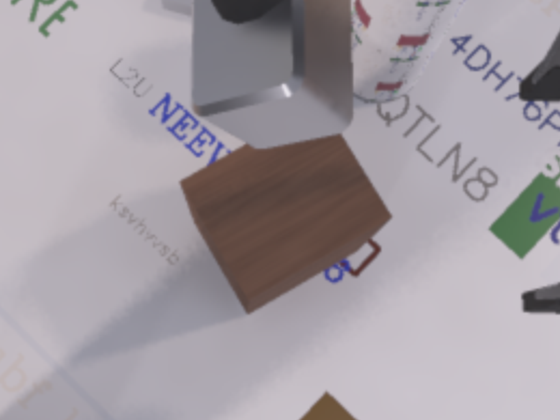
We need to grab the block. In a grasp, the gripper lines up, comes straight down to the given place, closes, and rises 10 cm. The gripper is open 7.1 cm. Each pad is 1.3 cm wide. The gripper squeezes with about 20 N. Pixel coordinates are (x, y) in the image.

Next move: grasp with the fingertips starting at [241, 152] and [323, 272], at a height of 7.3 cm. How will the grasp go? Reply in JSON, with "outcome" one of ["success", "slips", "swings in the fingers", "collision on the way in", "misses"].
{"outcome": "success"}
